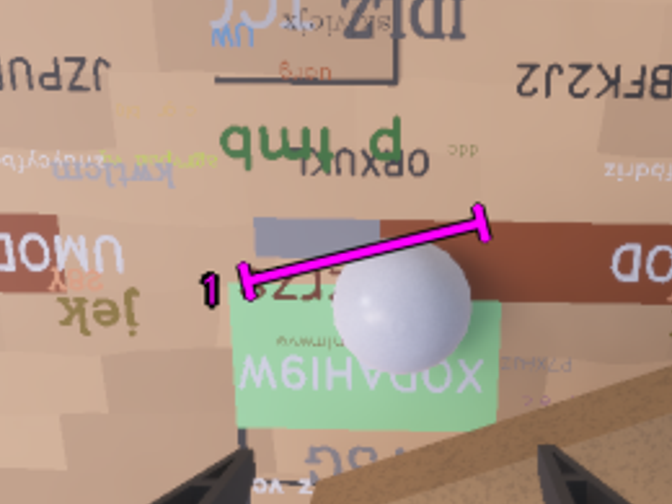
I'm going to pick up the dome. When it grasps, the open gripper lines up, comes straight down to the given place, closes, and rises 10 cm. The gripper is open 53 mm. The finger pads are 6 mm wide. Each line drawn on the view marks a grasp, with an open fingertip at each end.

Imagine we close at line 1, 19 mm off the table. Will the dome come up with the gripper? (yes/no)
no
